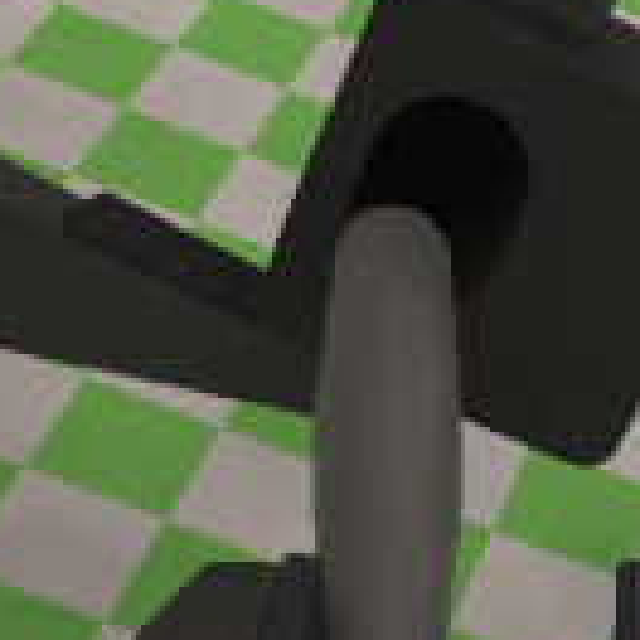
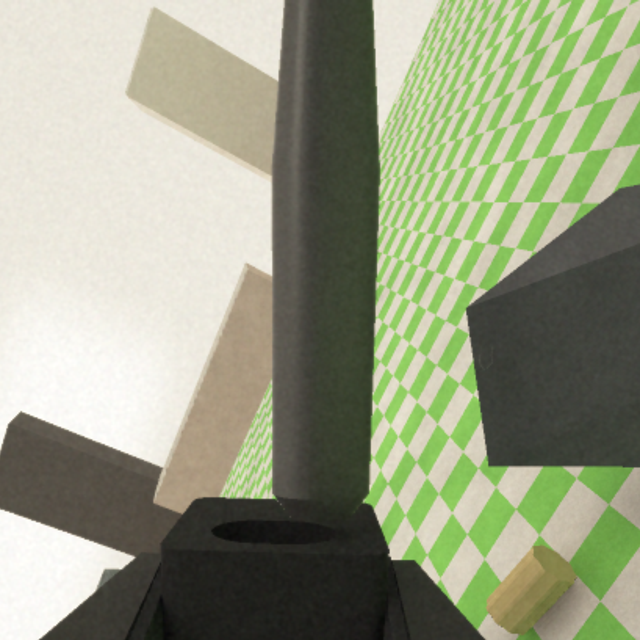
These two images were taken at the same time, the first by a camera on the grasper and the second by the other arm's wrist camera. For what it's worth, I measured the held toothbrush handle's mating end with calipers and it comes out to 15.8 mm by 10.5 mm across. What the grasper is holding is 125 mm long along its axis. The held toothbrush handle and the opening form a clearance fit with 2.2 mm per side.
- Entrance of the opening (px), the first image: (436, 204)
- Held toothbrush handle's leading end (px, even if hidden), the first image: (393, 281)
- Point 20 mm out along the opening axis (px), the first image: (428, 263)
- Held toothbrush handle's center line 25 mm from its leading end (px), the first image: (390, 367)
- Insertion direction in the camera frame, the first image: [-0.02, -0.42, 0.91]
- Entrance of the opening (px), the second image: (274, 531)
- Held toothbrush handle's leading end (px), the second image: (321, 517)
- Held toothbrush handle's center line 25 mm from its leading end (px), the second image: (323, 354)
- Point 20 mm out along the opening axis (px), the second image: (276, 405)
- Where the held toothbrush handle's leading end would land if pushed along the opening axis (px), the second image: (320, 534)
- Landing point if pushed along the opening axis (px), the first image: (395, 273)

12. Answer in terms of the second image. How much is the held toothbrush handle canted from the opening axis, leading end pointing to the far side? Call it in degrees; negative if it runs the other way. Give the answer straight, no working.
-2

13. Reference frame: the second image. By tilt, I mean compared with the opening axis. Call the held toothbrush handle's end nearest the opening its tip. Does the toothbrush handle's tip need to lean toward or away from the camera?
It needs to lean away from the camera.

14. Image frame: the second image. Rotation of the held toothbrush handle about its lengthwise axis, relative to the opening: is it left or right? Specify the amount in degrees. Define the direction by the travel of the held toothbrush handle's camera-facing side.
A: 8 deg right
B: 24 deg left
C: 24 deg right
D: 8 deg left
C

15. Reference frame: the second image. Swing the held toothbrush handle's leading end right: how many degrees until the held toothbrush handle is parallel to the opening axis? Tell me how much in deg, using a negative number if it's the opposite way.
-1

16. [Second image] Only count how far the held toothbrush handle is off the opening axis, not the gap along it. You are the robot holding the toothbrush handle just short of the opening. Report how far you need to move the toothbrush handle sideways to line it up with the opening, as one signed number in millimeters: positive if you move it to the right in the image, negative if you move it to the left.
-7.5 mm
